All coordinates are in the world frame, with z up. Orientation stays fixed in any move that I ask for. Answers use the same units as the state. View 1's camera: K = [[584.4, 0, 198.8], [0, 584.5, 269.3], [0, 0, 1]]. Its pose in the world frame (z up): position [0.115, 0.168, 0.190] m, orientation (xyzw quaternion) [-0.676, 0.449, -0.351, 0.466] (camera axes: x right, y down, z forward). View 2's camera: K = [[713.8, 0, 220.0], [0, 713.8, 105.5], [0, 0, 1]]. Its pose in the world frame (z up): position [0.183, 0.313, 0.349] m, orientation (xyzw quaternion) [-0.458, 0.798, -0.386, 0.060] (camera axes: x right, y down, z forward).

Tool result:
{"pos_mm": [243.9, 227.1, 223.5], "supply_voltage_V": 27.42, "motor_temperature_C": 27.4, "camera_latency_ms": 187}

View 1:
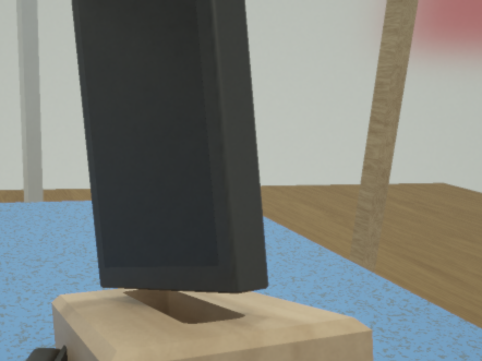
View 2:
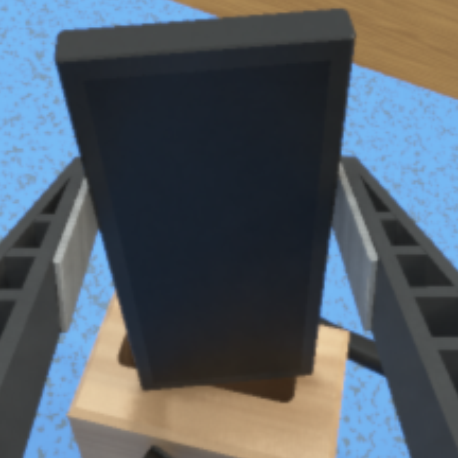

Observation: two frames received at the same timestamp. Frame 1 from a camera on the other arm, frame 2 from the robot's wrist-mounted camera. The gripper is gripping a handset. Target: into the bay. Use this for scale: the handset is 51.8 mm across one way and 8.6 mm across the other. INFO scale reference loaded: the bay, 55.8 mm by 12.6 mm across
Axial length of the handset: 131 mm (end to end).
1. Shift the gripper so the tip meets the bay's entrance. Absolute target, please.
[249.5, 229.0, 217.9]
